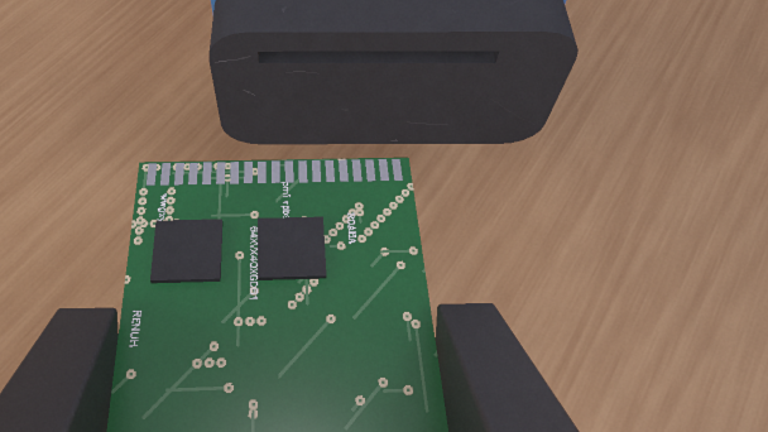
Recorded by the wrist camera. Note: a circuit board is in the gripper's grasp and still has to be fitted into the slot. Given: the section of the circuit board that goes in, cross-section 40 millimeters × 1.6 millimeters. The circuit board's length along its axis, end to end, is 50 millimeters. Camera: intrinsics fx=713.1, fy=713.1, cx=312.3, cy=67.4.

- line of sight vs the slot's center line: 52 deg
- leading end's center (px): [275, 161]
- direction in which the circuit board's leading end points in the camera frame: [-0.04, -0.79, 0.61]
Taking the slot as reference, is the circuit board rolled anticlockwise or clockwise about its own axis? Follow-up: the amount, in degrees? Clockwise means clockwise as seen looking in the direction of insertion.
clockwise, 2 deg
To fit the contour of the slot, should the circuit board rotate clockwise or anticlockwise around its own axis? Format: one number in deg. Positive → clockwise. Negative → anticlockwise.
-2
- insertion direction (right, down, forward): [0.00, -0.79, 0.61]
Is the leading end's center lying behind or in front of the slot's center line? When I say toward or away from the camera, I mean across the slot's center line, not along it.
in front
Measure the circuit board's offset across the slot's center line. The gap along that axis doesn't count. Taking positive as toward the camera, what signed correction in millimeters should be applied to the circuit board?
-4.9 mm
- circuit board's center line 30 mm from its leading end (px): [278, 372]
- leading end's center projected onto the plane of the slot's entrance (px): [279, 41]
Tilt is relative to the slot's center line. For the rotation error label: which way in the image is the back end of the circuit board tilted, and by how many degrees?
Right, 2°
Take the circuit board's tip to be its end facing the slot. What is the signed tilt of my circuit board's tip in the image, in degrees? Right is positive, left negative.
-2°
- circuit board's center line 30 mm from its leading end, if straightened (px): [268, 373]
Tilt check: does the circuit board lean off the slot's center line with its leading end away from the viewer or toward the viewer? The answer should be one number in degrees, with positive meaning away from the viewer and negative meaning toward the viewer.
0
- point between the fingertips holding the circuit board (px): [278, 353]
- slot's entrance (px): [378, 57]
